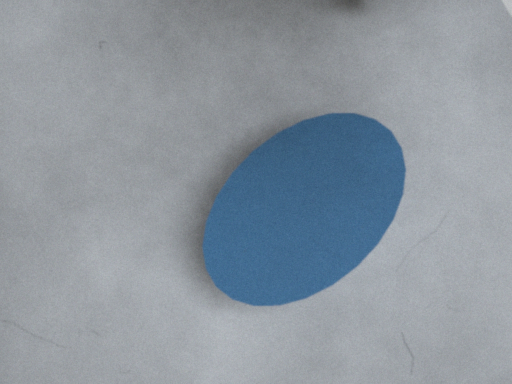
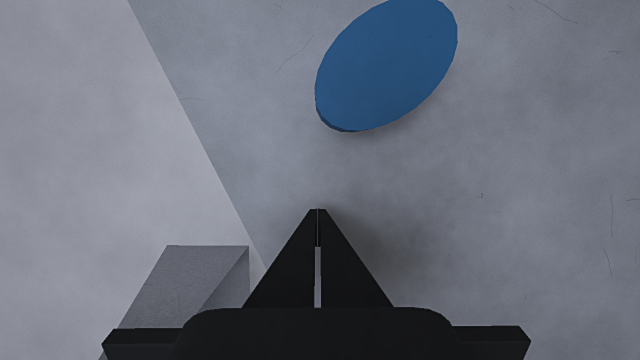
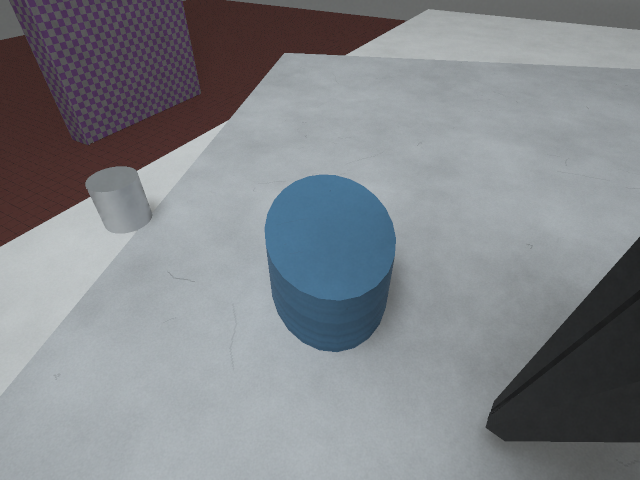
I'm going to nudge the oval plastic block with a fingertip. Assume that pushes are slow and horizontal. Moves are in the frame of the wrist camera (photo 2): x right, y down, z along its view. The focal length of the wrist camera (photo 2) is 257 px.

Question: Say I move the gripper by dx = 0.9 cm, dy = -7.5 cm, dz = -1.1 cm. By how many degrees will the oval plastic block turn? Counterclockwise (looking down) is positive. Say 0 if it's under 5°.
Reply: -18

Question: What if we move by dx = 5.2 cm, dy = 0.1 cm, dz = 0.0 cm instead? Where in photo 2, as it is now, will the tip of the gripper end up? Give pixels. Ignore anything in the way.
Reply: (399, 214)

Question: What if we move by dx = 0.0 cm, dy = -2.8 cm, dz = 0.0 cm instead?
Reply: (317, 169)

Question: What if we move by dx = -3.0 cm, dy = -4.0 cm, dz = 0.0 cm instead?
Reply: (270, 149)
